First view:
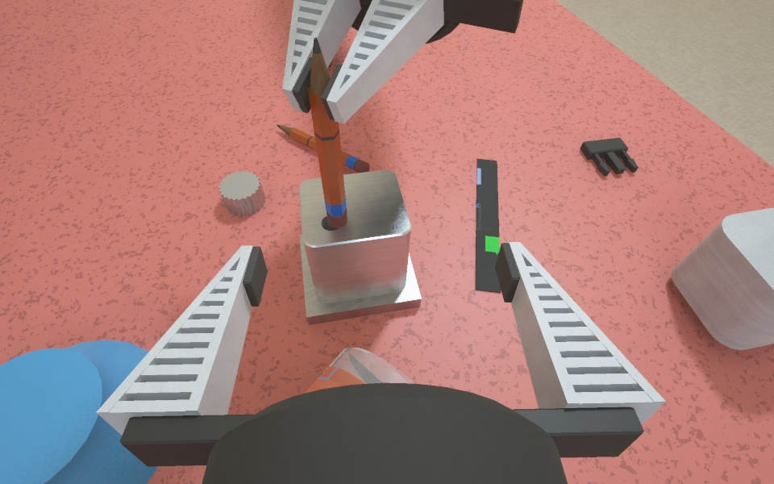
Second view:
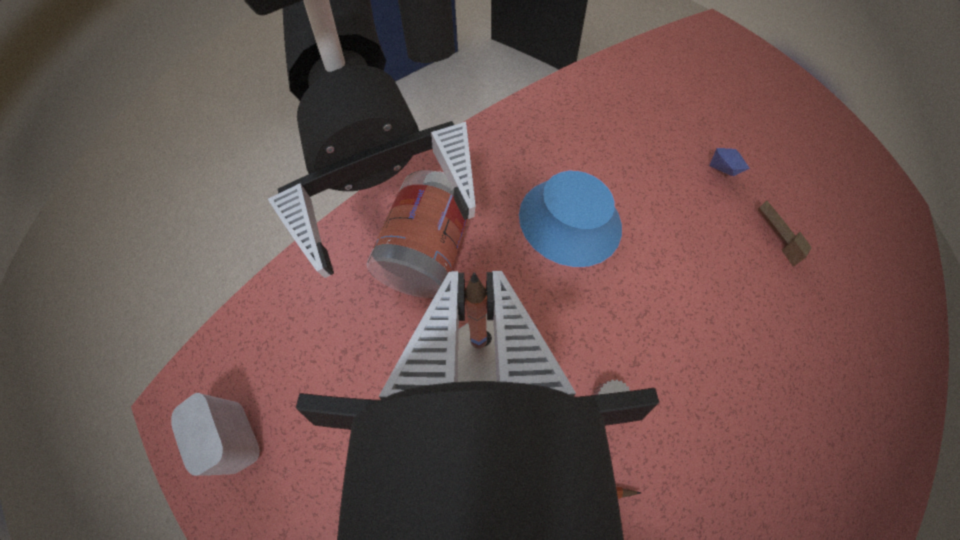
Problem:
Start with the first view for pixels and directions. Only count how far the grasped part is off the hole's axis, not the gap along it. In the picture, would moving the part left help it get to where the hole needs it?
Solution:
Yes

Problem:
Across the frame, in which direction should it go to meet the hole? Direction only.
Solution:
left

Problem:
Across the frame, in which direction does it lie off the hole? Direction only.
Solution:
right
